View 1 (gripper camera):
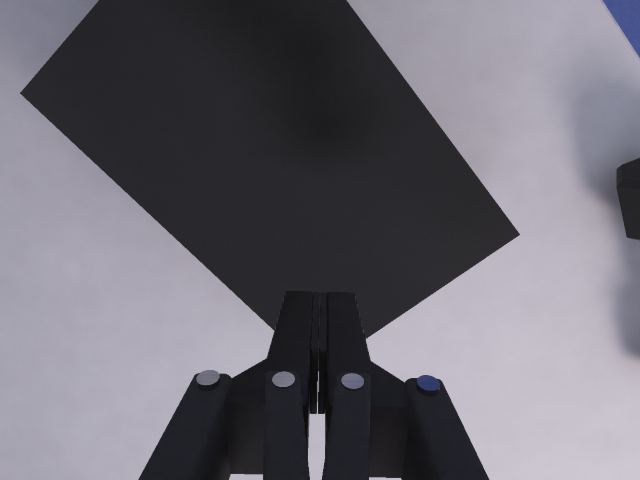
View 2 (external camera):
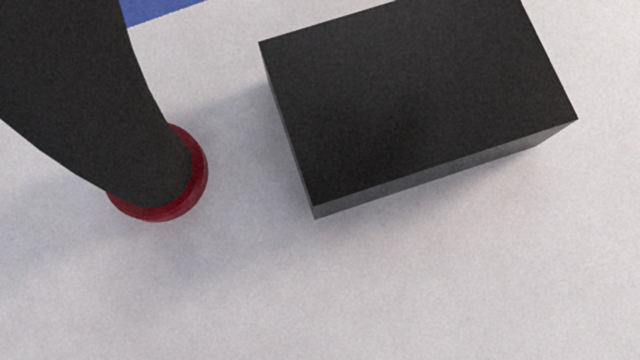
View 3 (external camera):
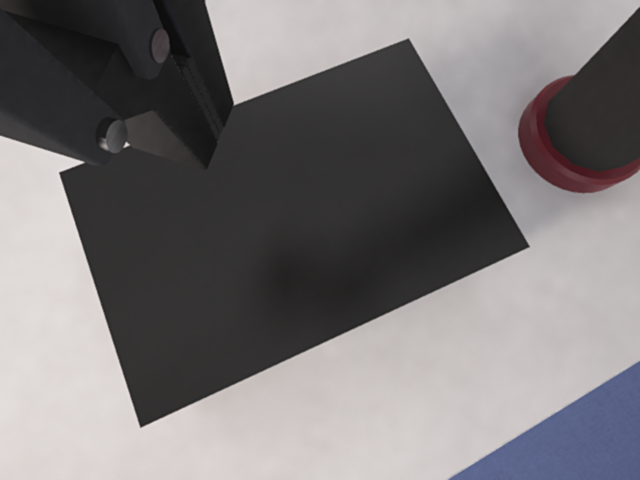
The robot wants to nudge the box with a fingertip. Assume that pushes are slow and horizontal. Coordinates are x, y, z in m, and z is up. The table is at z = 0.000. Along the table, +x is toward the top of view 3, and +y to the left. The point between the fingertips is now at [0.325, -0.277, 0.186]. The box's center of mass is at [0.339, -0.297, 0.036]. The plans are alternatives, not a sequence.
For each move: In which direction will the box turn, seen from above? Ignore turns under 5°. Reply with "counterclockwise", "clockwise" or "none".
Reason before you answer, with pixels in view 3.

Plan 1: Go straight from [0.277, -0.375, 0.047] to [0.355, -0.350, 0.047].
Center of mass: [294, 226]
Path: [426, 326] to [379, 197]
Looking along the push, its line passes 0.056 m right of the center of mass.
Pushing on the right turns it counterclockwise.
Answer: counterclockwise

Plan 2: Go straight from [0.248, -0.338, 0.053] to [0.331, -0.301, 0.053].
Center of mass: [294, 226]
Path: [366, 382] to [299, 232]
The line of the push goes through the center of mass.
That leaves almost no lever to turn it.
Answer: none
